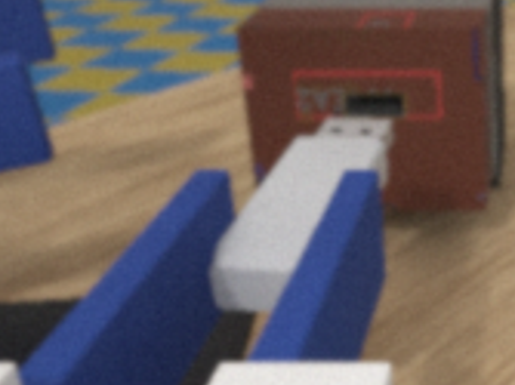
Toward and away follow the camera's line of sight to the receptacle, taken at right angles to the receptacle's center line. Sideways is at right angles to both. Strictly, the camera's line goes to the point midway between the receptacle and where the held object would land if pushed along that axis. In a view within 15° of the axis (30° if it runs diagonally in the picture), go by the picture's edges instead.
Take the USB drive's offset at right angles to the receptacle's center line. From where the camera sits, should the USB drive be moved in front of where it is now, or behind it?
behind

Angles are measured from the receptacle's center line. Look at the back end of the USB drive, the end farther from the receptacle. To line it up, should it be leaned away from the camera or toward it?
Toward it

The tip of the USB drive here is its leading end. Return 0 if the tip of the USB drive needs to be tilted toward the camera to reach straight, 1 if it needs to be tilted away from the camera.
1

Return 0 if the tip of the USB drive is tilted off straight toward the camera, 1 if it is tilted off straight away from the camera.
0

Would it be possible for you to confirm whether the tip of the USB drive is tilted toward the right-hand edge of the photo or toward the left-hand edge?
It is tilted toward the right-hand edge.

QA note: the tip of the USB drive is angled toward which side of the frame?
Right

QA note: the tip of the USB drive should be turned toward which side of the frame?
Left
